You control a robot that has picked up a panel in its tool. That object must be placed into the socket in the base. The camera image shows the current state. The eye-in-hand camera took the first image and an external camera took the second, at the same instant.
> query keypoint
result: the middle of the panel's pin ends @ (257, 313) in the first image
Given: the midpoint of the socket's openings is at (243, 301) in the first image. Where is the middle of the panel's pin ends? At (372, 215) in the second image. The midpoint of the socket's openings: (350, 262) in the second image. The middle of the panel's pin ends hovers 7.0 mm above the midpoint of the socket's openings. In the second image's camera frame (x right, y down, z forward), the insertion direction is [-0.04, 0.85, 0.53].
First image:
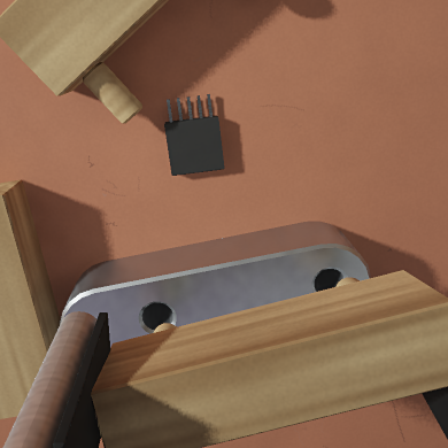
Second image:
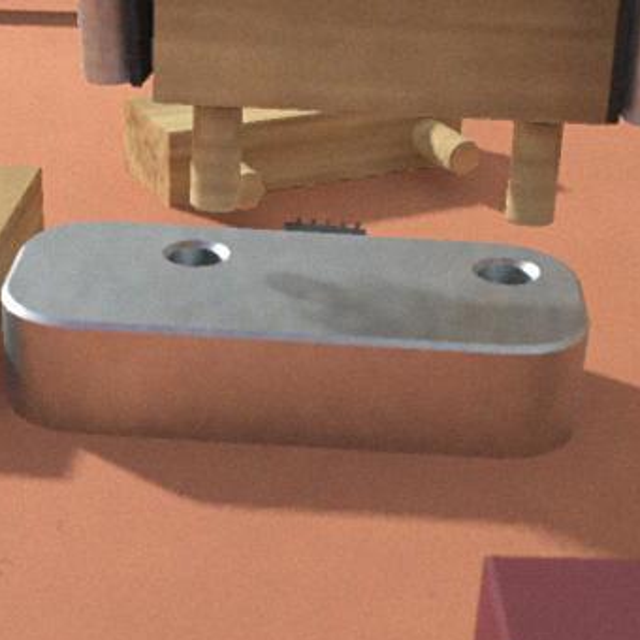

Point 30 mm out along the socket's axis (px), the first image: (262, 384)
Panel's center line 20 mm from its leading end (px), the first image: (268, 349)
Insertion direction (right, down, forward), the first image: [-0.04, -0.26, 0.97]
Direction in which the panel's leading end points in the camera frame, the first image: [0.00, -0.05, 1.00]
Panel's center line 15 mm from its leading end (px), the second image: (379, 104)
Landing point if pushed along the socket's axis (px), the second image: (368, 262)
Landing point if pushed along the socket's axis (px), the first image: (253, 298)
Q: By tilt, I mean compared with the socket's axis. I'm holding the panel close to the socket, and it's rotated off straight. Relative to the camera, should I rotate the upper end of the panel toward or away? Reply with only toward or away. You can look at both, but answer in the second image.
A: toward
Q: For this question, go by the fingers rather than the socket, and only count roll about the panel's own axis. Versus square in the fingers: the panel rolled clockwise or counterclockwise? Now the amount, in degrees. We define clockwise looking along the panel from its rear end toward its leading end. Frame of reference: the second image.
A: 14.4° counterclockwise
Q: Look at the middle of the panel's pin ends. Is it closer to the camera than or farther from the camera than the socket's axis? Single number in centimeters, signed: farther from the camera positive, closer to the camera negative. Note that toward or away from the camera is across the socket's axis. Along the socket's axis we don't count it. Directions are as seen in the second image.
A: 0.03
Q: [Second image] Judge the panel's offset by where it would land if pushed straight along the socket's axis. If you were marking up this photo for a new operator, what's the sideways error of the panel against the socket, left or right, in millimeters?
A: Right, 2.6 mm
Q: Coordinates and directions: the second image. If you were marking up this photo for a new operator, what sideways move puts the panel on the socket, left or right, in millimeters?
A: Left, 2.6 mm
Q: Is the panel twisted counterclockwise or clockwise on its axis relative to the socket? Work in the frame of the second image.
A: Counterclockwise
